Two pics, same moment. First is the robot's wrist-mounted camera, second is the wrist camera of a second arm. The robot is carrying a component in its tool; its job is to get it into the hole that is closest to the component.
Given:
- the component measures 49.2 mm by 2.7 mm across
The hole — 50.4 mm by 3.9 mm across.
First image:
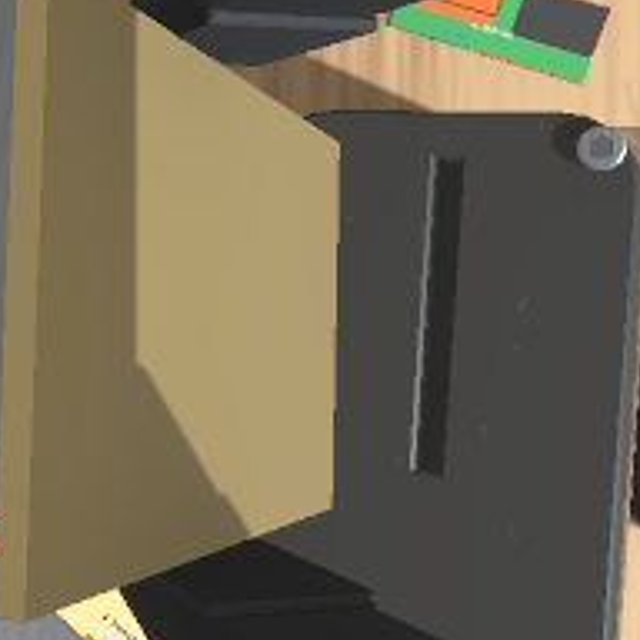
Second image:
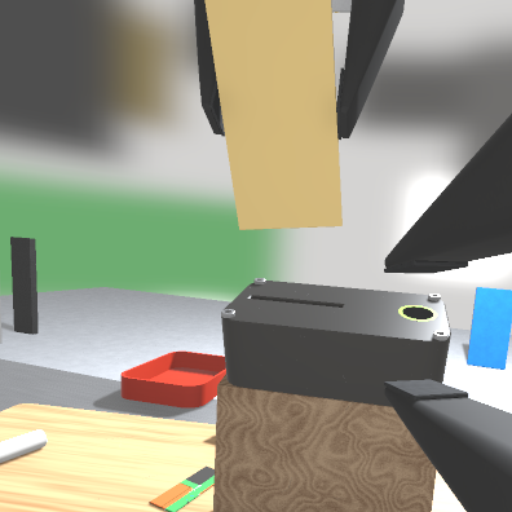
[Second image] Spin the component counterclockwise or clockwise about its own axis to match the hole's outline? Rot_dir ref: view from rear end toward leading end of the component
Clockwise

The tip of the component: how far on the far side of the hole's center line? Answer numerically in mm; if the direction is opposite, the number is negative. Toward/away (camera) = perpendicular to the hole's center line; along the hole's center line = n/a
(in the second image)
-7.1

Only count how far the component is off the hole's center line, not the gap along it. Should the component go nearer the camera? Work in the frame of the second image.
No

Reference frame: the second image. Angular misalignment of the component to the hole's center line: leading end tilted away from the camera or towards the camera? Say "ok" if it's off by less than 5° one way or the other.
ok

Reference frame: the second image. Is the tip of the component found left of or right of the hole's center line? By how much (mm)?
2.2 mm left

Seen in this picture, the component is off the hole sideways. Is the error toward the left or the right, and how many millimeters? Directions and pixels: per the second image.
Toward the left, 2.2 mm

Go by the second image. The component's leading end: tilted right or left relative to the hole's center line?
Right

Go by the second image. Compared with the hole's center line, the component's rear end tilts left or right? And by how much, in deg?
5° left
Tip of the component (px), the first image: x=326, y=323
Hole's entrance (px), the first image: x=437, y=315
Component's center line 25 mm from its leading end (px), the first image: x=273, y=315
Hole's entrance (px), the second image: x=295, y=301
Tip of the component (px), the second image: x=290, y=227
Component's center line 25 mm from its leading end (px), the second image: x=285, y=172
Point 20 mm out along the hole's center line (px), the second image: x=295, y=265
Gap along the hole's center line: 40.8 mm
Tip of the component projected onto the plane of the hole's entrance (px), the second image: x=291, y=306
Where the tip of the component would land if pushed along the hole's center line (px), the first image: x=388, y=309
